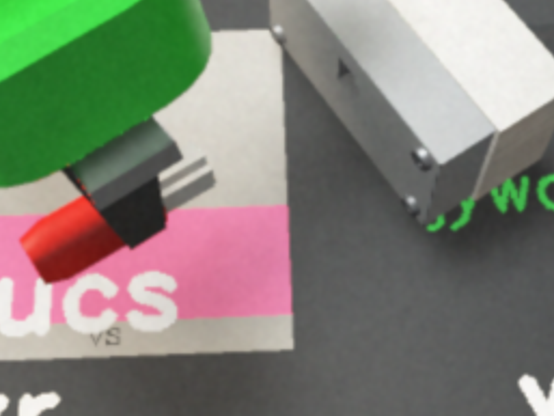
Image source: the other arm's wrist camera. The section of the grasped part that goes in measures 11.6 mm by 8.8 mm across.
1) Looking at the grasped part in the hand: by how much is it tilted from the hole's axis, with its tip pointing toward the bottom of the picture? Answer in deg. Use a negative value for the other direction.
1
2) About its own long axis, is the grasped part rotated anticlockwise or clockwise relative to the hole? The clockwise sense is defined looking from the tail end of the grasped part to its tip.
anticlockwise
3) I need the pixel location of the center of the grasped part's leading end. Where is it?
(204, 163)
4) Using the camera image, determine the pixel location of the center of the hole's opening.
(346, 78)
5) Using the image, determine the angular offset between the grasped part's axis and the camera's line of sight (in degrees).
79
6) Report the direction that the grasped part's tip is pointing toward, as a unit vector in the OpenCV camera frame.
[0.84, -0.49, 0.25]
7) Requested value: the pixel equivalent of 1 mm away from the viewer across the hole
1.2
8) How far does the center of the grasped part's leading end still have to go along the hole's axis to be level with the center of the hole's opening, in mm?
44.1 mm
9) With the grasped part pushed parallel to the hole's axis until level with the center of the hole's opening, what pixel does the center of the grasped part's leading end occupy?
(346, 78)
